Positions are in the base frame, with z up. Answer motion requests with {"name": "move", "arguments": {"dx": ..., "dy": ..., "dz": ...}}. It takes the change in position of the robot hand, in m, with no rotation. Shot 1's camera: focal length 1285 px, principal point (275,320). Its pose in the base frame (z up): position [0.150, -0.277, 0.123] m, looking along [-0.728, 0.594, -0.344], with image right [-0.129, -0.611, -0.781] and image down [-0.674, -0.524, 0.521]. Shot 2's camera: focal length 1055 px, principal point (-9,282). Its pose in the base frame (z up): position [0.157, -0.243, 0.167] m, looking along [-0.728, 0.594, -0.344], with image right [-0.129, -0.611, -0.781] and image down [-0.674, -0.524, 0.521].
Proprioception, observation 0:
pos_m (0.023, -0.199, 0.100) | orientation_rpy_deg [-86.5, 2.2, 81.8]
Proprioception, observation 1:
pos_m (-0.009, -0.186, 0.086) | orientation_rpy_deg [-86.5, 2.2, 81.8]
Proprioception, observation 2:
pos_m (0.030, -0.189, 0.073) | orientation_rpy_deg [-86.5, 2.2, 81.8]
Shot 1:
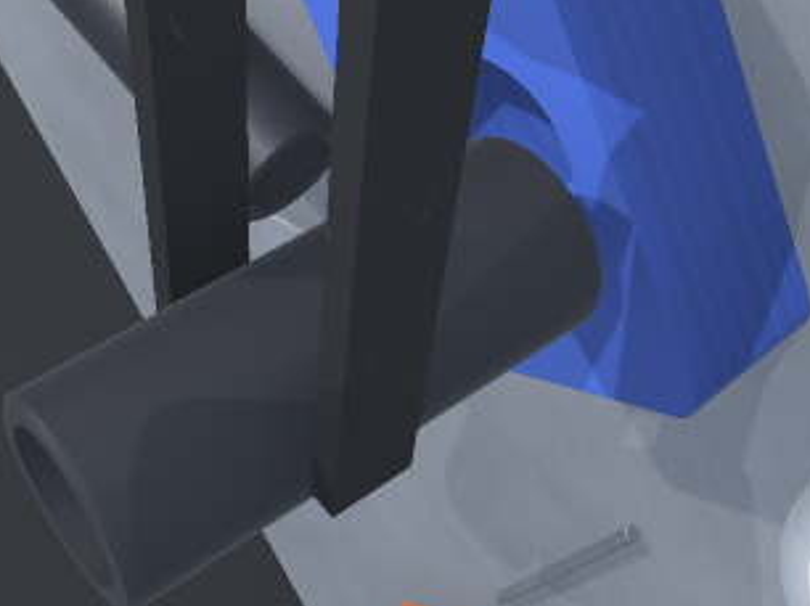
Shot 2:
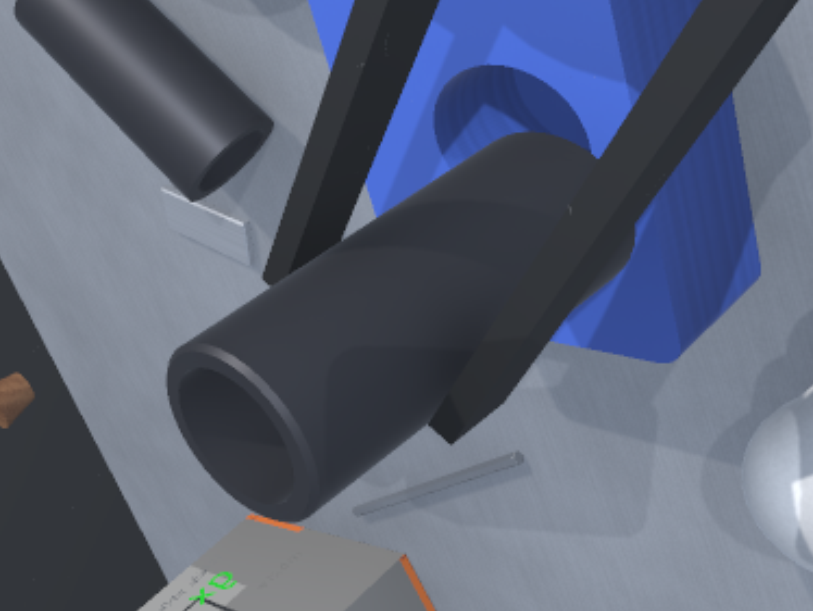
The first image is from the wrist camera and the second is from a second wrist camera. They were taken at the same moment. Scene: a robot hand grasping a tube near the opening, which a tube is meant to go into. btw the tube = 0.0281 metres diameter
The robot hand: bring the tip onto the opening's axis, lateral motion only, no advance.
{"name": "move", "arguments": {"dx": 0.002, "dy": 0.013, "dz": 0.000}}
